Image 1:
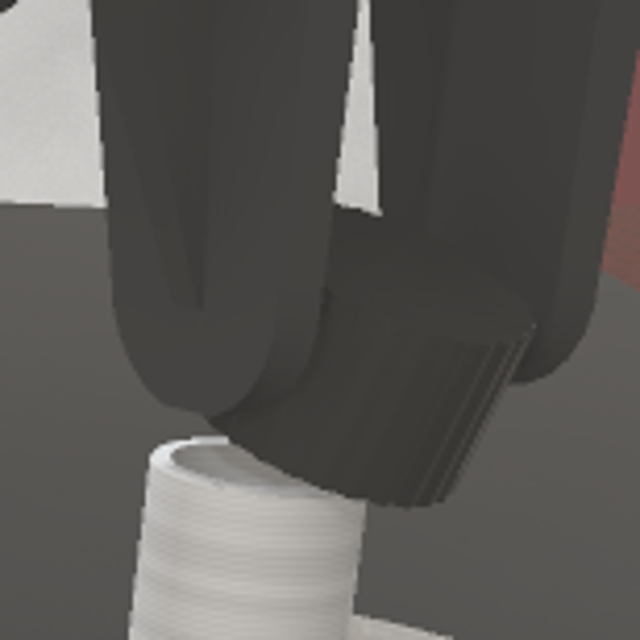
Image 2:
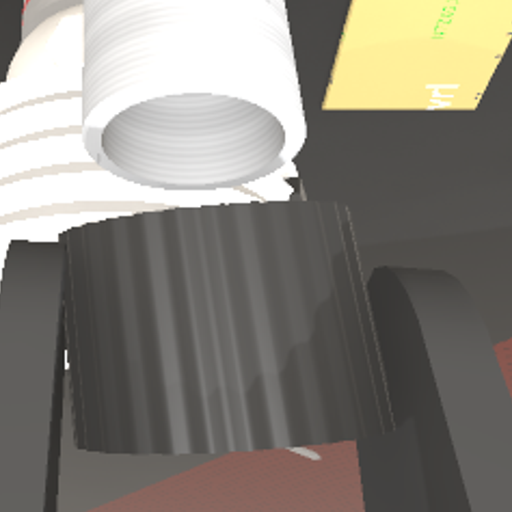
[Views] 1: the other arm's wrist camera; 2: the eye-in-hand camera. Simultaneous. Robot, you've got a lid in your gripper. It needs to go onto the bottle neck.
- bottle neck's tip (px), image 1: (259, 465)
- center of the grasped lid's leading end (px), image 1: (317, 429)
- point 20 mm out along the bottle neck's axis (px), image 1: (291, 218)
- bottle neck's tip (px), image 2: (191, 142)
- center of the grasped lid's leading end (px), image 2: (199, 224)
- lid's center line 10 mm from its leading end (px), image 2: (221, 366)
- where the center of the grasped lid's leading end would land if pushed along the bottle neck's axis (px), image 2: (196, 175)
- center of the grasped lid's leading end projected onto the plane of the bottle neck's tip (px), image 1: (310, 482)

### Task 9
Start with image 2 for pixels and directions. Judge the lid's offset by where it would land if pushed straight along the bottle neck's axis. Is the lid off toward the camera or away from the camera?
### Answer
away from the camera

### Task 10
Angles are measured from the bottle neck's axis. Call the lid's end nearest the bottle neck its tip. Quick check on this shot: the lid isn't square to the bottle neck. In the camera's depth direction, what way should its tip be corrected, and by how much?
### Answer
Away from the camera, 18°

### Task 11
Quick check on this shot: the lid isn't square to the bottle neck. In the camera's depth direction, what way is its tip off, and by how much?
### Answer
Toward the camera, 18°

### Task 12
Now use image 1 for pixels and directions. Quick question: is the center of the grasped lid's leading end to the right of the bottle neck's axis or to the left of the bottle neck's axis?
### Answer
right

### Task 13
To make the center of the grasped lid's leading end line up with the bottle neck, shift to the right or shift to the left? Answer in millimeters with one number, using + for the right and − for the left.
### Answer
-4.0
